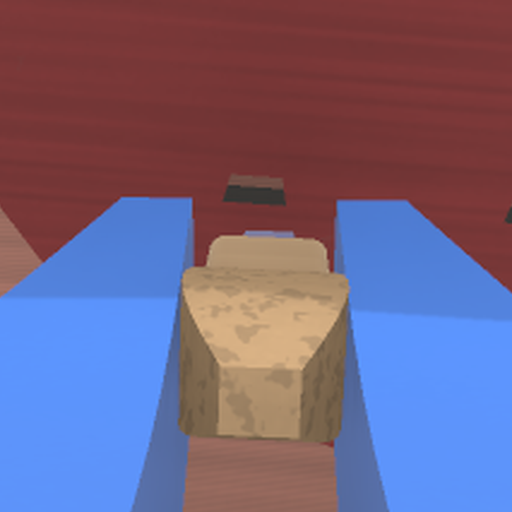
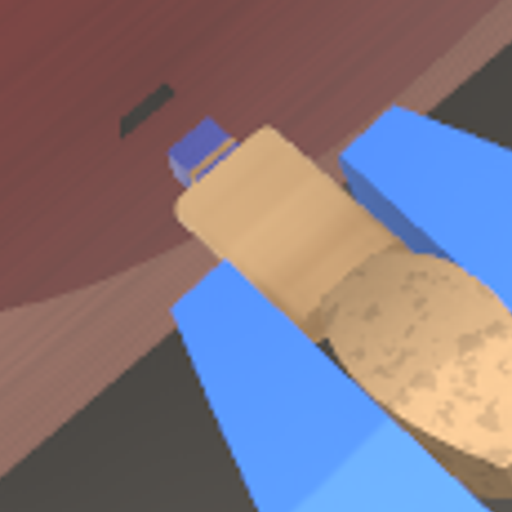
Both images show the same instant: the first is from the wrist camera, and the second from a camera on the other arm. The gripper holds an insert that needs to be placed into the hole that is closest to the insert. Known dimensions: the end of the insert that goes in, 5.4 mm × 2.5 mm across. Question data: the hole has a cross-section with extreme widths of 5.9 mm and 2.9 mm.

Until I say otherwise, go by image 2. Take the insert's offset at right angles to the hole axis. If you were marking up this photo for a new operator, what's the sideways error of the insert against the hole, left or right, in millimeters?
Right, 0.8 mm
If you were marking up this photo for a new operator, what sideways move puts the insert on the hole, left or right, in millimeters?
Left, 0.8 mm
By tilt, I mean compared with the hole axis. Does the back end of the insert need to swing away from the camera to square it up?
Yes
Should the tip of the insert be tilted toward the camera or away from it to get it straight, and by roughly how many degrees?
Toward the camera, 19.4°
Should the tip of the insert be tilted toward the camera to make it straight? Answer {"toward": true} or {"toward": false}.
{"toward": true}
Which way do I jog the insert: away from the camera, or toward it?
toward
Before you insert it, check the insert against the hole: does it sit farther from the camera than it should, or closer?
Farther
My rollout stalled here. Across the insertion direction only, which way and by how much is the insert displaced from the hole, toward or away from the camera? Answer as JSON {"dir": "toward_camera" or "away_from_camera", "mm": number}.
{"dir": "away_from_camera", "mm": 4.0}
